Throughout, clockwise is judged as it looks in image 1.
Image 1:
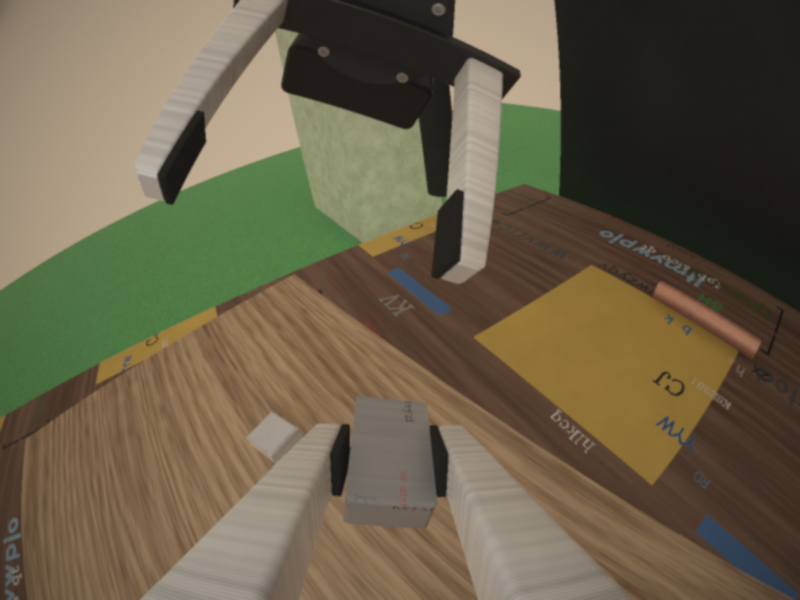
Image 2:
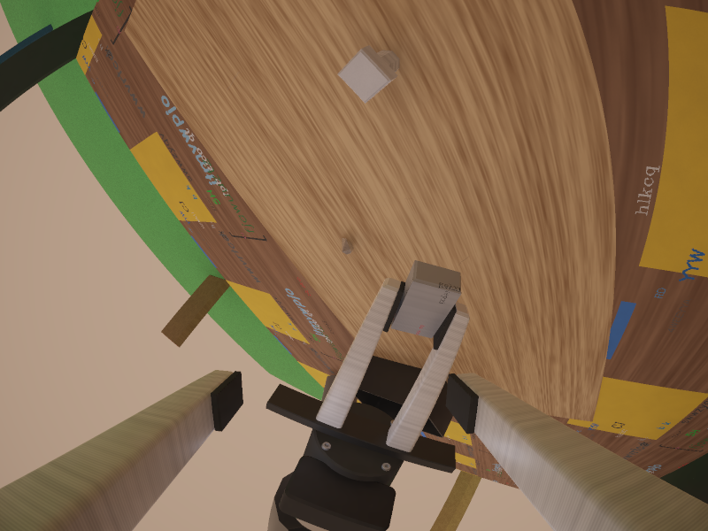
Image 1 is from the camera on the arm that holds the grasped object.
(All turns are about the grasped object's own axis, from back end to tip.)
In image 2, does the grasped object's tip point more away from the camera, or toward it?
Toward
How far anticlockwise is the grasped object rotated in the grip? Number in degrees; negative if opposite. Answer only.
-7.2
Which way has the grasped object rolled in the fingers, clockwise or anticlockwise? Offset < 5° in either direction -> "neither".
Clockwise
